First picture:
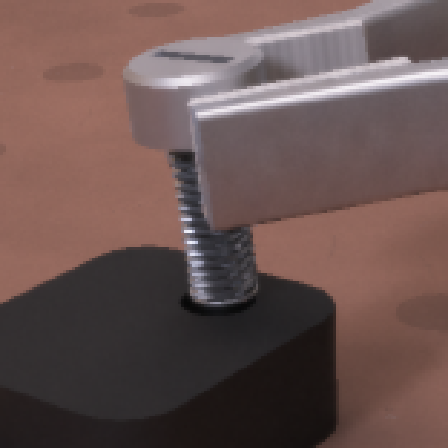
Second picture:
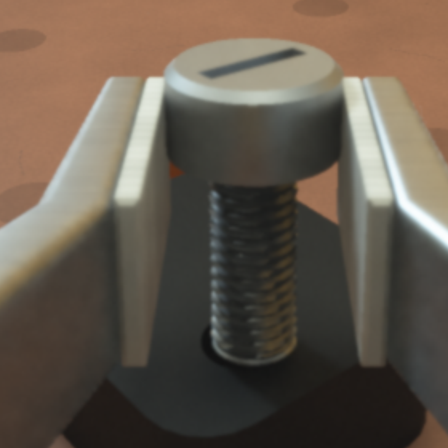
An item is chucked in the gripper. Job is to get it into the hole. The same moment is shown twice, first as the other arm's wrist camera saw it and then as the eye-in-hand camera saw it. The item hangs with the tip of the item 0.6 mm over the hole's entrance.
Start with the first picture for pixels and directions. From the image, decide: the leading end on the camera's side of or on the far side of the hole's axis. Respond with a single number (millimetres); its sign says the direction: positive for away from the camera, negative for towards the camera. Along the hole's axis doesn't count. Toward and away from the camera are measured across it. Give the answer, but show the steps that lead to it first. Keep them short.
The first picture: leading end at (225, 292), hole at (217, 300)
The second picture: leading end at (253, 343), hole at (245, 339)
Let g be the gap along the axis, d the offset away from the first picture's camera, and s the offset to the right in the first picture
s ≈ 1.1 mm
In the first picture it looks 1.0 mm out along the axis: 0.91 g + 0.41 d = 1.0
In the second picture it looks 0.9 mm across the axis (right is positive): 0.97 d - 0.23 s = 0.9
Solving: g = 0.6 mm, d = 1.2 mm
Answer: 1.2
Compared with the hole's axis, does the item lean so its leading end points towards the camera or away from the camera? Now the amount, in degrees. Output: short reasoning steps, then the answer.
If it were straight, the item would be seen about 66° from end-on
It's seen about 67° from end-on
Its back end leans 67 - 66 = 1° away from the camera, so its leading end points towards the camera
Answer: Towards, 1°
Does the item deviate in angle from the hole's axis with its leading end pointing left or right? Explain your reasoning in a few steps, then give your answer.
Leading end at (225, 292)
30 mm back along its center line: (196, 89)
If it were straight, that would be at (217, 88)
The difference has a component of 20.7 px left
At about 7.46 px/mm, that's 20.7 / 7.46 = 2.8 mm
Its back end leans asin(2.8 / 30) = 5° that way, so its leading end points right
Answer: Right
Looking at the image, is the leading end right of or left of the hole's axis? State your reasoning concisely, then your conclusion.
Leading end at (225, 292), hole at (217, 300)
Gap along the axis ≈ 0.6 mm
Pushed straight in, it lands at (225, 296)
Its miss has a component of 8.1 px right
Scale that way ≈ 7.13 px/mm
Offset = 8.1 / 7.13 = 1.1 mm
Answer: Right
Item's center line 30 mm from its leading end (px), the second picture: (253, 103)
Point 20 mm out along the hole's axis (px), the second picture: (240, 194)
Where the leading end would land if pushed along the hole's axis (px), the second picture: (253, 347)
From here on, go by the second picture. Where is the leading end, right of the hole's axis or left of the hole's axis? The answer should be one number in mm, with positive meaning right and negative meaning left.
0.9
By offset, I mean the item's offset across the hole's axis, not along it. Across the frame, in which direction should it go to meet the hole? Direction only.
left
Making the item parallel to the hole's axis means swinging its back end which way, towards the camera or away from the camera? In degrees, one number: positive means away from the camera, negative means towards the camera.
-5
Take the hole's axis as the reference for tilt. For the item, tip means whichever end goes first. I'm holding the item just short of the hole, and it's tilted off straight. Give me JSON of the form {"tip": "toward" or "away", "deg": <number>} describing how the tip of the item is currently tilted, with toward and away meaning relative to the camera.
{"tip": "toward", "deg": 5}
